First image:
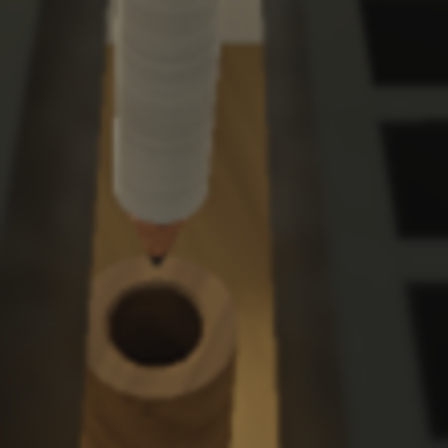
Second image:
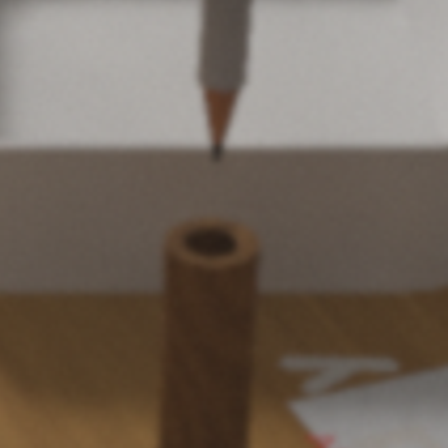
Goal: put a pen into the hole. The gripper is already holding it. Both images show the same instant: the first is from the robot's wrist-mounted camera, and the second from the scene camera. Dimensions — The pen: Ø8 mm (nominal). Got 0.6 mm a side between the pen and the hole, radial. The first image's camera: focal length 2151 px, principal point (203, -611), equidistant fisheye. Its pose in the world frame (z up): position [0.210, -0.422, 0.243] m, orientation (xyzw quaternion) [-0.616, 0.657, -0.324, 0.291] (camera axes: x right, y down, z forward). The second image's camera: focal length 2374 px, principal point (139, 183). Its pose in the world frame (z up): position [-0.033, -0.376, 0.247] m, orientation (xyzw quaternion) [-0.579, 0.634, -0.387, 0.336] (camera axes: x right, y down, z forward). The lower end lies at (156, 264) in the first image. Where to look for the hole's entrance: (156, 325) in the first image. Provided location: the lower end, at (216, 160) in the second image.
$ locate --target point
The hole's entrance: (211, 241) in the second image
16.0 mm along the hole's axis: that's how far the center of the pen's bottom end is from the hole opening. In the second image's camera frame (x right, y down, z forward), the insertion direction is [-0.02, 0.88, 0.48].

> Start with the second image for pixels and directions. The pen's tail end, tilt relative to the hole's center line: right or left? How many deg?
1° right

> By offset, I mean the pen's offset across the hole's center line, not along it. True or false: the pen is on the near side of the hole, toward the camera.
True

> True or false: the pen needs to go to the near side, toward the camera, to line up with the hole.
False
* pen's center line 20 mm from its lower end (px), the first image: (162, 148)
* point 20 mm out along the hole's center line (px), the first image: (156, 227)
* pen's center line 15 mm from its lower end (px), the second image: (222, 76)
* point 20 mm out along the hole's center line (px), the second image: (216, 133)
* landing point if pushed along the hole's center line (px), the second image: (212, 246)
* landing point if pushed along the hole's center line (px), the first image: (156, 340)

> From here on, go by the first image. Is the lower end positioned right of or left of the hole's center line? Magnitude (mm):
0.0 mm
